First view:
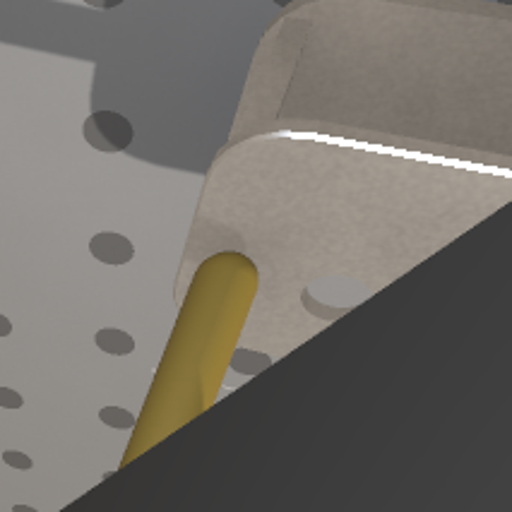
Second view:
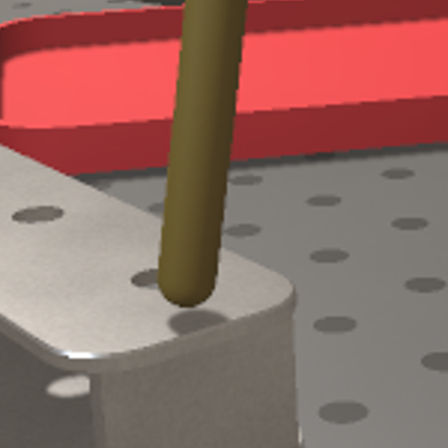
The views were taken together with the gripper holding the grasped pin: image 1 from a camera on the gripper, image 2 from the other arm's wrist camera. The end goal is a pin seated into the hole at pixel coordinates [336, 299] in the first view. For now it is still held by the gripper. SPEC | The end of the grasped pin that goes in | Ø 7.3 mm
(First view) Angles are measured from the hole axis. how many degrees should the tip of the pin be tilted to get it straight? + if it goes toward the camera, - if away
-11°

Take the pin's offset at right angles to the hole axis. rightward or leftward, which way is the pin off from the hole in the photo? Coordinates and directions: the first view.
leftward

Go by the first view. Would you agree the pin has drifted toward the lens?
Yes

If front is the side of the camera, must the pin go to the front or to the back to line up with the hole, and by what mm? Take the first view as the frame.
To the back, 4.6 mm.
